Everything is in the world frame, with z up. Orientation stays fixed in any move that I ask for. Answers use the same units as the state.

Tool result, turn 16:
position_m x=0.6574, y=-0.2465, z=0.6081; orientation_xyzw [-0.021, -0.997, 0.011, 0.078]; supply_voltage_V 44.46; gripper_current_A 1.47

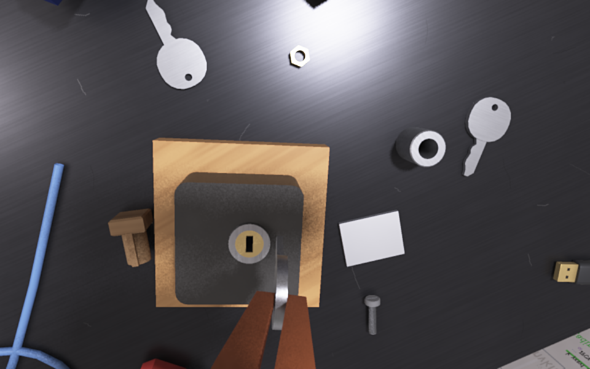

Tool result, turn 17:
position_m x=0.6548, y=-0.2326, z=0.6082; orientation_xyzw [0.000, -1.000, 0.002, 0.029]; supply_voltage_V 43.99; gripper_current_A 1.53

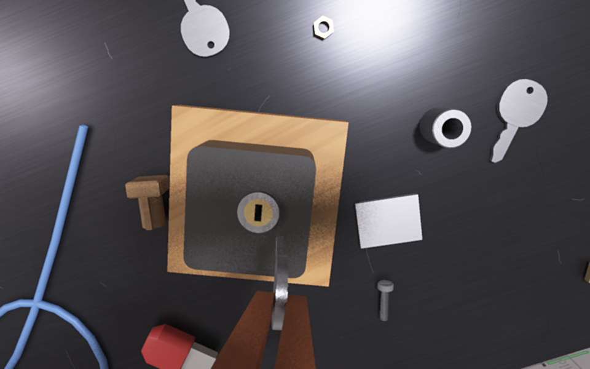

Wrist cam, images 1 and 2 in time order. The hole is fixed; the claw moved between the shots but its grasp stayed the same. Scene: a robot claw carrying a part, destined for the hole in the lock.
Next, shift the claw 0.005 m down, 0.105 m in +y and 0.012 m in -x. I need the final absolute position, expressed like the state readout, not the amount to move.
x=0.6428, y=-0.1276, z=0.6032
